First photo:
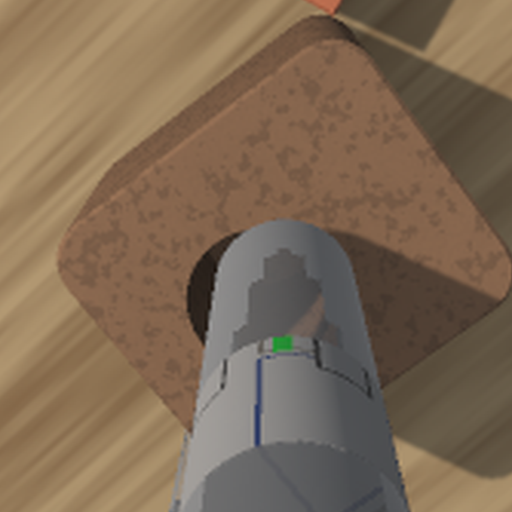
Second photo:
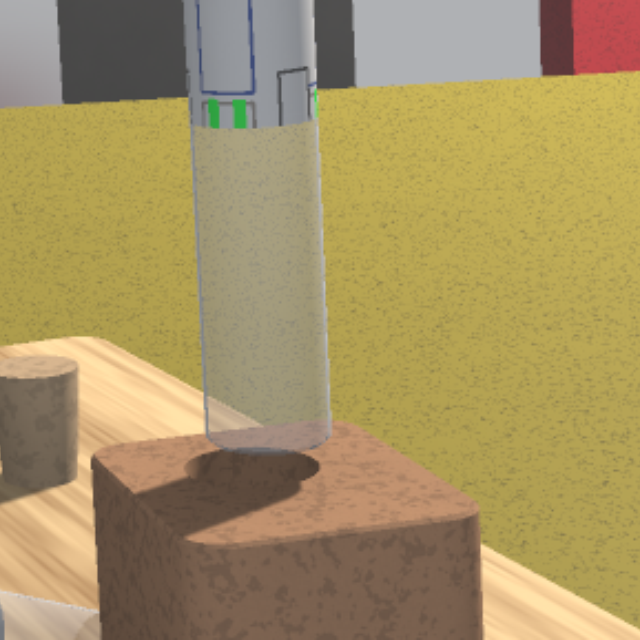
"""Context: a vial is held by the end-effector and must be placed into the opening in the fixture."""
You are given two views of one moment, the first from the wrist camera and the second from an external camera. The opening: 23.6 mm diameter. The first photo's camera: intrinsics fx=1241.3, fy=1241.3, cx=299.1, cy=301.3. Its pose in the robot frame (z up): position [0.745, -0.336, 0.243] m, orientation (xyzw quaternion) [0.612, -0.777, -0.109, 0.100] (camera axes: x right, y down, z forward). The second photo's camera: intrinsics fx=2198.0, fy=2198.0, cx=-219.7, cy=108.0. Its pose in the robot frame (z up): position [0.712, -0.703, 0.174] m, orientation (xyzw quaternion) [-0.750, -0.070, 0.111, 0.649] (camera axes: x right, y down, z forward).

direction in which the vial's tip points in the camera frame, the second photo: [0.08, 0.99, 0.13]
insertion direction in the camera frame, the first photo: [-0.02, -0.29, 0.96]
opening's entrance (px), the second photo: [251, 467]
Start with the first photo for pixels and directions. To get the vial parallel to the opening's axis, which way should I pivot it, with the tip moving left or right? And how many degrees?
0 degrees
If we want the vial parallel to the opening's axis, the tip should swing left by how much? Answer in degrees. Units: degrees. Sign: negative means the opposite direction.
0
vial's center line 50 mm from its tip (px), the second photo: [255, 155]
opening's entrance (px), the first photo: [260, 300]
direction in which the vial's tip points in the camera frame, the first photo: [-0.02, -0.29, 0.96]
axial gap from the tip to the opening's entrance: 6.6 mm
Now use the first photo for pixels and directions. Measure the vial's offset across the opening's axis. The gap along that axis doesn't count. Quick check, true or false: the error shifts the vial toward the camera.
True
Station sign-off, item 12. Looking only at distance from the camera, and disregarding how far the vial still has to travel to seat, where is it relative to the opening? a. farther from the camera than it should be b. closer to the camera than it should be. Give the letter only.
b
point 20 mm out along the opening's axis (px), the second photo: [246, 356]
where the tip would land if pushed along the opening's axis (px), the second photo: [270, 475]
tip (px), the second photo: [268, 438]
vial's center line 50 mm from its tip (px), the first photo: [289, 406]
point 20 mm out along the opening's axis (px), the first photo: [258, 341]
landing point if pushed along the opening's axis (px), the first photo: [284, 274]
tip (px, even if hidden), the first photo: [285, 285]
